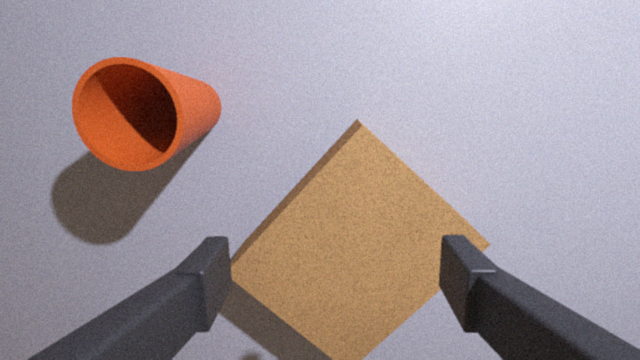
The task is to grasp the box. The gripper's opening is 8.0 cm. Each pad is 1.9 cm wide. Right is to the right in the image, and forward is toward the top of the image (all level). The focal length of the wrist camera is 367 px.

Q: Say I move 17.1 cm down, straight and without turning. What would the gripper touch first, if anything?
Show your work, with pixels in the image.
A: Path of the gripper's tip: [334, 261] to [333, 167]
Height above the table: 17.6 cm to 0.5 cm
After 12.1 cm, a finger hits the box at [402, 167].
Answer: The box

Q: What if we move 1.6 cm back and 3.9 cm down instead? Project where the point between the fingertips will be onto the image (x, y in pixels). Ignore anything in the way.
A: [333, 254]

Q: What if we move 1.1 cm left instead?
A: [304, 261]

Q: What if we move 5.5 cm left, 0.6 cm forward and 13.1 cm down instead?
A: [258, 169]

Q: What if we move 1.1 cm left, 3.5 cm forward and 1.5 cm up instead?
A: [301, 182]
